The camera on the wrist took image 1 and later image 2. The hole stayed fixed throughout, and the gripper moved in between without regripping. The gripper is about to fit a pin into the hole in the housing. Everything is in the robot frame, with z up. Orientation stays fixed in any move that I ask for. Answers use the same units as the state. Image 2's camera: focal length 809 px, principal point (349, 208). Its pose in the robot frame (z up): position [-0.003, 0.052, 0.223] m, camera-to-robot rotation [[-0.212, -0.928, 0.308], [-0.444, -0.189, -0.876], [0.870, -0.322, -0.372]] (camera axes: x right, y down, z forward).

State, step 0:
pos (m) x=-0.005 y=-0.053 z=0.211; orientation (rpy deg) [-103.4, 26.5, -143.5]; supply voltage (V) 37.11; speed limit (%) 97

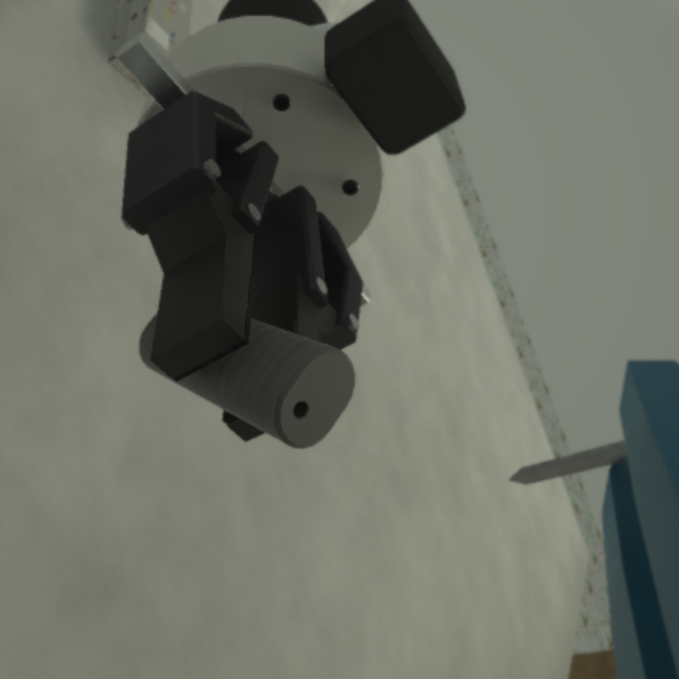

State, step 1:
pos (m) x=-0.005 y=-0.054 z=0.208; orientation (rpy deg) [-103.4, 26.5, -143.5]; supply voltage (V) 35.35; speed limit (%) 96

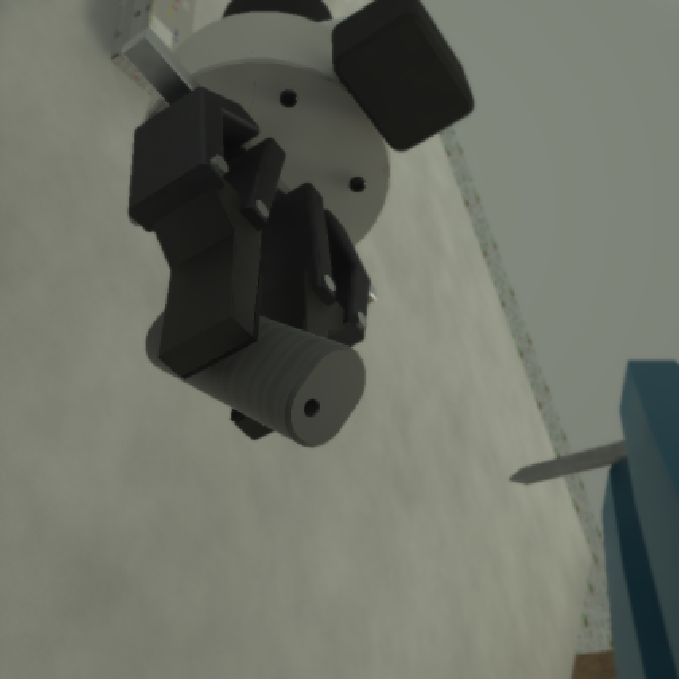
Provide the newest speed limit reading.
96%

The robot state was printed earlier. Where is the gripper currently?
x=-0.005 y=-0.054 z=0.208

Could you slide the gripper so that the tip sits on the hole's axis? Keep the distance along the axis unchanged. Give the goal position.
x=-0.006 y=-0.051 z=0.206

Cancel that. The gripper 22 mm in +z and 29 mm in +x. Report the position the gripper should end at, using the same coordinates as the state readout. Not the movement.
x=0.024 y=-0.054 z=0.230
